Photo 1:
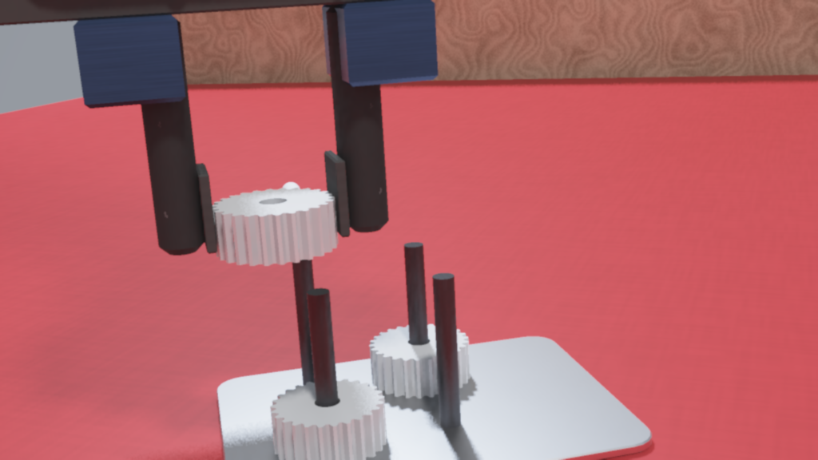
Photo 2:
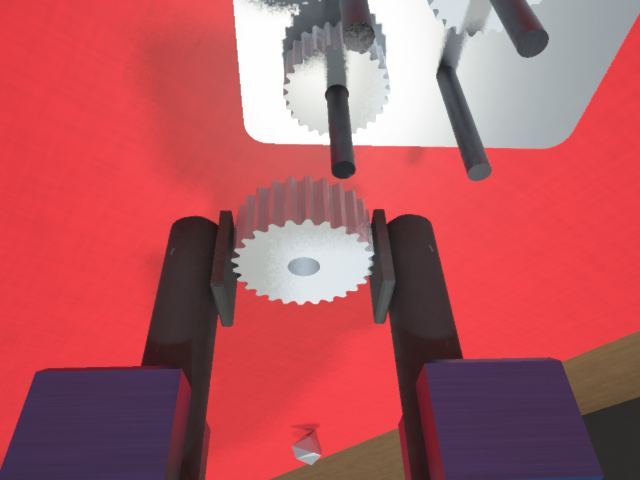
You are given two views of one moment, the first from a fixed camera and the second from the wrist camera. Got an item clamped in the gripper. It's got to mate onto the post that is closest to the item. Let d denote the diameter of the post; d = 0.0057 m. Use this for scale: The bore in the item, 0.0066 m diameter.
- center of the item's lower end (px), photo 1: (277, 248)
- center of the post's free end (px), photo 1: (318, 291)
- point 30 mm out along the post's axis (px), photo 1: (308, 172)
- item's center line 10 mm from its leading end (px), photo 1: (273, 207)
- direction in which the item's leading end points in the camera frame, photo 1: [0.06, 0.97, 0.25]
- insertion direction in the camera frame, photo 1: [0.06, 0.97, 0.25]
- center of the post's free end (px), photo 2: (343, 170)
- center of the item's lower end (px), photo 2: (303, 224)
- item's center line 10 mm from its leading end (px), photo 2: (303, 261)
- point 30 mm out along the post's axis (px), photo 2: (353, 278)
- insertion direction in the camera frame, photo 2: [-0.04, -0.77, 0.63]
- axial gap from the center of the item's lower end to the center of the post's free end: 13 mm
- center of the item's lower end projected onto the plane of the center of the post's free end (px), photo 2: (303, 181)
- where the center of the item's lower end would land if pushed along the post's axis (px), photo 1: (282, 301)

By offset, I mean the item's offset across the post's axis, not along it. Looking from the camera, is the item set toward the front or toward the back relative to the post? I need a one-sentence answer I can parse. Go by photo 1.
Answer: It is set toward the front.

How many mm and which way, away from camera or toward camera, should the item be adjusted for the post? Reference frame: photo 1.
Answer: 5 mm away from the camera.

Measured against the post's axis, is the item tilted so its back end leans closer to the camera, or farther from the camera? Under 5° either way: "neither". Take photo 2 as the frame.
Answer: neither

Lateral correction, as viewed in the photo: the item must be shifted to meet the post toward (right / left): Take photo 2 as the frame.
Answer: Right

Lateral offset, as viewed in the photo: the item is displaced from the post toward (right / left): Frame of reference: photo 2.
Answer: Left
